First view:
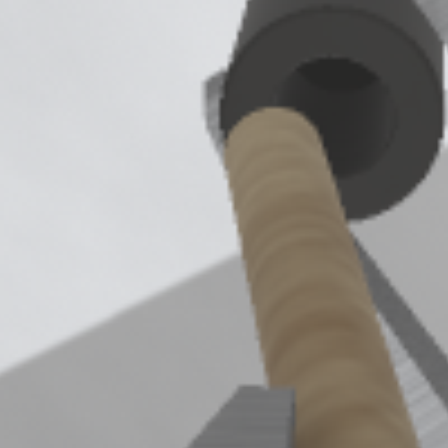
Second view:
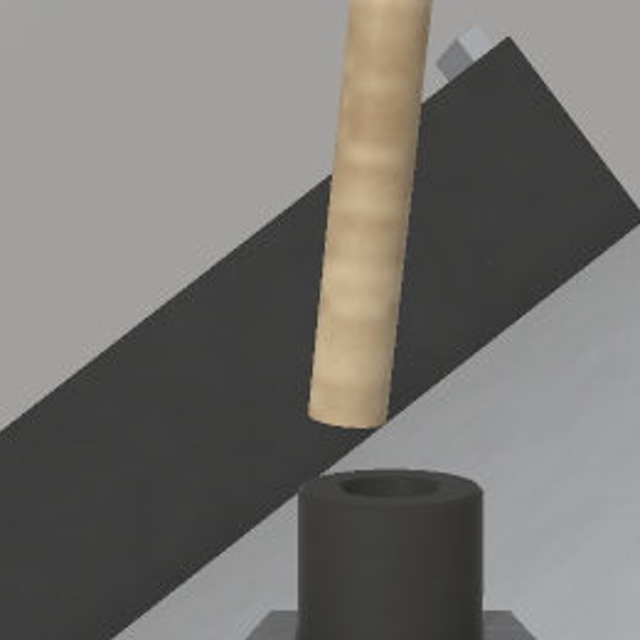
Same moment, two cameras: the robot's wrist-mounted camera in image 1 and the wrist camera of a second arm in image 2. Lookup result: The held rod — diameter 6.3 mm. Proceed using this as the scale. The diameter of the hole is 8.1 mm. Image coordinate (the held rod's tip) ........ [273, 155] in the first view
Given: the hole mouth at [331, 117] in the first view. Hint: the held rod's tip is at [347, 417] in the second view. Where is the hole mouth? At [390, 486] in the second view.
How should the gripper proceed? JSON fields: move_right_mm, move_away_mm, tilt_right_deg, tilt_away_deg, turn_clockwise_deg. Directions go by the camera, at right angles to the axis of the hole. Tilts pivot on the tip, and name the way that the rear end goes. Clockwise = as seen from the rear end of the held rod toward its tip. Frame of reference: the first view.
{"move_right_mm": 3.4, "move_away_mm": -1.5, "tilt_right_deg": -8, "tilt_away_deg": 1, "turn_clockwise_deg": 0}
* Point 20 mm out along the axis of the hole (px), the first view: [319, 214]
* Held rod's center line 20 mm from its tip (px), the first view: [301, 263]
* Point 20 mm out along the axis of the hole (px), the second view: [390, 236]
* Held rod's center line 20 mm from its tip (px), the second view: [373, 170]
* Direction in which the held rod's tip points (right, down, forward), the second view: [-0.11, 0.98, 0.17]
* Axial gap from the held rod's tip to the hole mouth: 0.54 cm
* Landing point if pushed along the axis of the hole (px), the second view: [347, 483]
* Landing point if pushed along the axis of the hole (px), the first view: [278, 131]

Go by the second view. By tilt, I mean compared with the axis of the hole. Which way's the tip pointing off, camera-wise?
Away from the camera.

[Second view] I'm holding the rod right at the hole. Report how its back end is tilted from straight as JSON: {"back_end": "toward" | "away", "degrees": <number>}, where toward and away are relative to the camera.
{"back_end": "toward", "degrees": 5}
